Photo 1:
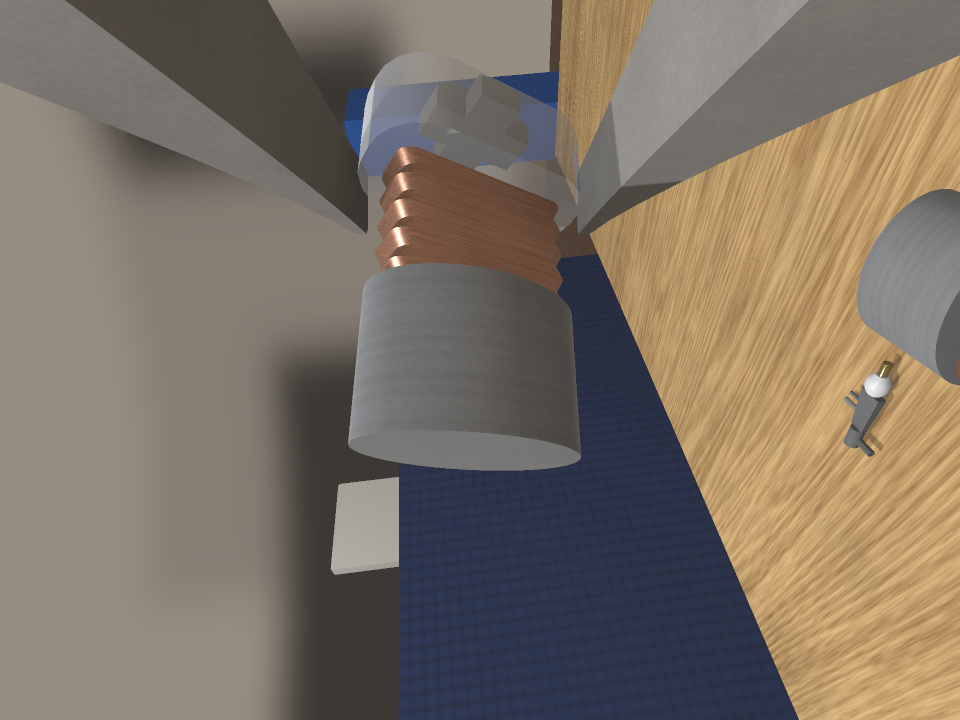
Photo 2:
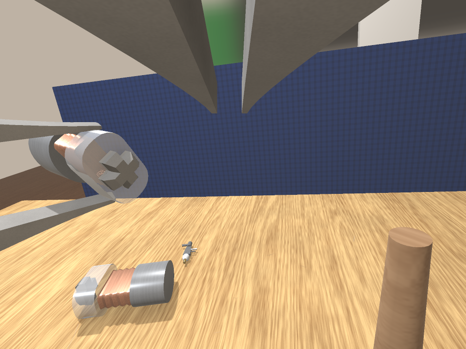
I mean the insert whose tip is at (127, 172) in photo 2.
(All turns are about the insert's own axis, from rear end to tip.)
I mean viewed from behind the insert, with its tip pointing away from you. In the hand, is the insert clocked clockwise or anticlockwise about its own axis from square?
Clockwise
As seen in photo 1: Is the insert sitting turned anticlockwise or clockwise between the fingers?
Clockwise
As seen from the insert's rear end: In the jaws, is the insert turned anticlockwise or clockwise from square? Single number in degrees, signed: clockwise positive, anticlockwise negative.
30
